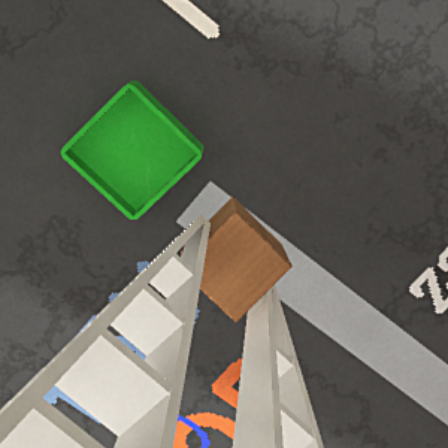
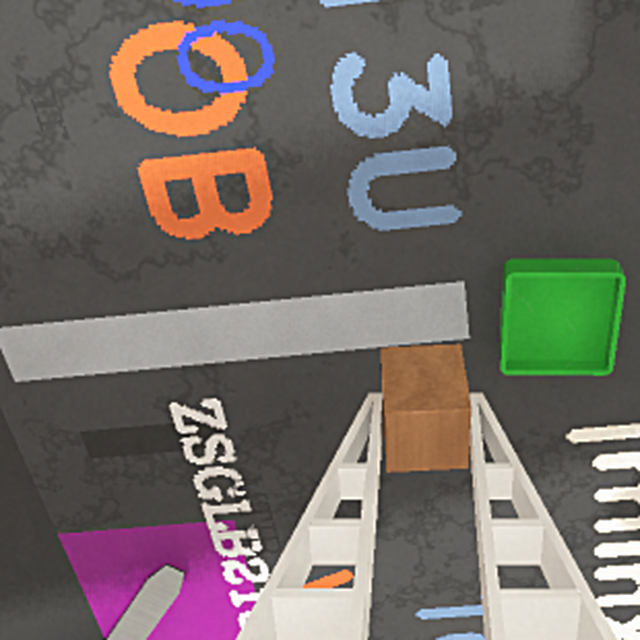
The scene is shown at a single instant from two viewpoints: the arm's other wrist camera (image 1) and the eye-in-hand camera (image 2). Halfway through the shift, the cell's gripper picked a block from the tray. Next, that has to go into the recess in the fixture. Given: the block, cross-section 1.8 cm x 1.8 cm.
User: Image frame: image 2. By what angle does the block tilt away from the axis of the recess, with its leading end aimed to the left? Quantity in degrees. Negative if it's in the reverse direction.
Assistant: 3
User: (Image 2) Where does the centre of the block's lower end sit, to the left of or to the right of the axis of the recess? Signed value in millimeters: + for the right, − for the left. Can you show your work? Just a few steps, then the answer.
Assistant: Leading end at (420, 375), recess at (561, 325)
Gap along the axis ≈ 14.0 mm
Pushed straight in, it lands at (420, 345)
Its miss has a component of 141.9 px to the left
Scale that way ≈ 4.13 px/mm
Offset = 141.9 / 4.13 = 34.4 mm
Final answer: -34.4
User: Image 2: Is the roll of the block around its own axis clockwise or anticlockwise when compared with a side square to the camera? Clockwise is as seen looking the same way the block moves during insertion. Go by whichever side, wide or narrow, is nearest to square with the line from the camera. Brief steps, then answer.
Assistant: Across its leading end, its midline runs from (381, 377) to (459, 373)
Square to the camera, that would run from (381, 379) to (459, 370)
So it's rolled about 5° clockwise
Final answer: clockwise
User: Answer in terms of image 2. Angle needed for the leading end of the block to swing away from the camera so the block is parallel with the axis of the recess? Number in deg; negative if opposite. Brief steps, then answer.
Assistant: If it were straight, the block would be seen about 32° from end-on
It's seen about 41° from end-on
Its back end leans 41 - 32 = 9° further from the camera, so its leading end points nearer to the camera
Final answer: 9
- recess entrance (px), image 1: (131, 154)
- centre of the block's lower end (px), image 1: (232, 244)
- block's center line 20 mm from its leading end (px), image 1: (235, 265)
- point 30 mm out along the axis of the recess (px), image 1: (106, 188)
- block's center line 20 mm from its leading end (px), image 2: (427, 436)
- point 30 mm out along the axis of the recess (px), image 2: (580, 393)
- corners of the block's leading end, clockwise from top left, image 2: (380, 346), (460, 343), (458, 401), (382, 405)
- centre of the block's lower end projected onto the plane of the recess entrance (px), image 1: (233, 224)
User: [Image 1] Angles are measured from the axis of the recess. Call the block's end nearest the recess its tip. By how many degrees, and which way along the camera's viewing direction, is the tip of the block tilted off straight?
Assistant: 10° away from the camera
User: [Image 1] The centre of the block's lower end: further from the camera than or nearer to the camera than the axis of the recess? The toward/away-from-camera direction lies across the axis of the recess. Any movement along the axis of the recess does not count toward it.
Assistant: further
